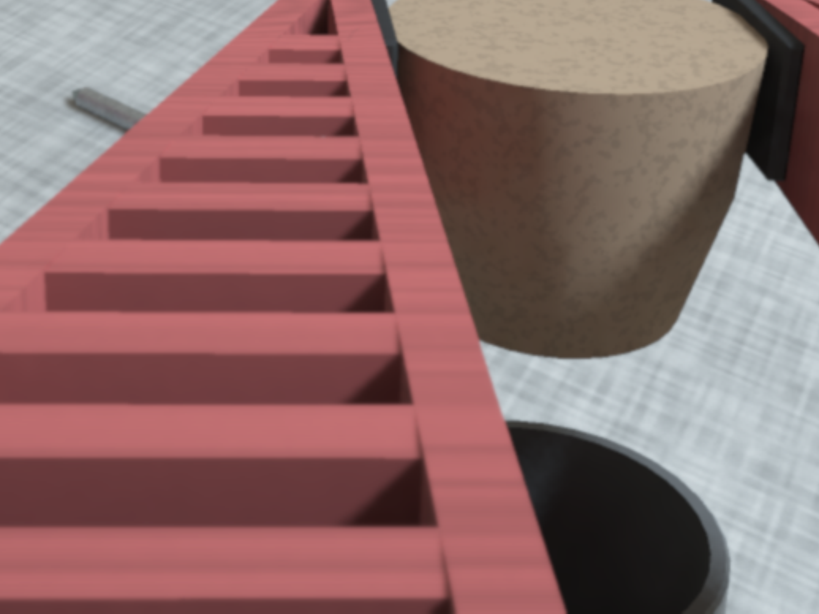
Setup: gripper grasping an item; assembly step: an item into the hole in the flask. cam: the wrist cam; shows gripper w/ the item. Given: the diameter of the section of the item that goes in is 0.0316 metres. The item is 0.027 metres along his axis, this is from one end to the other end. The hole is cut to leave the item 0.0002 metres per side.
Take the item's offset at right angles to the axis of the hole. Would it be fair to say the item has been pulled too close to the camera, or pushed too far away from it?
pushed
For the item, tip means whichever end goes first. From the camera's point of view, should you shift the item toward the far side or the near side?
The near side
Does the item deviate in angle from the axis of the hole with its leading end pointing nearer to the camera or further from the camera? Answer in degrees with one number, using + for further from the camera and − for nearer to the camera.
2
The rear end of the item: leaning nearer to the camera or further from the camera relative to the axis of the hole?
nearer
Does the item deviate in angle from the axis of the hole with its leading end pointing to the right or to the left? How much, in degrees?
left, 1 degree
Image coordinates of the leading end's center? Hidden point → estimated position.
(548, 290)
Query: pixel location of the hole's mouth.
(529, 524)
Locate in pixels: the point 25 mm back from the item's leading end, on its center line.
(570, 43)
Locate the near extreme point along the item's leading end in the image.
(543, 357)
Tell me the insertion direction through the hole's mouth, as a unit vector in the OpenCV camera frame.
[-0.02, 0.96, 0.29]
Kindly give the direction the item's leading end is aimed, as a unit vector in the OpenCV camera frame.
[-0.02, 0.95, 0.33]
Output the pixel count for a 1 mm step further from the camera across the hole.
6.7
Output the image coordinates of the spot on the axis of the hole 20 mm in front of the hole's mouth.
(544, 327)
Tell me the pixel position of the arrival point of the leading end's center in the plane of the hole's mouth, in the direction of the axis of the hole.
(536, 449)
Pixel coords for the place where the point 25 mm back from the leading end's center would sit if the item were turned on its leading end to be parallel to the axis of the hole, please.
(568, 40)
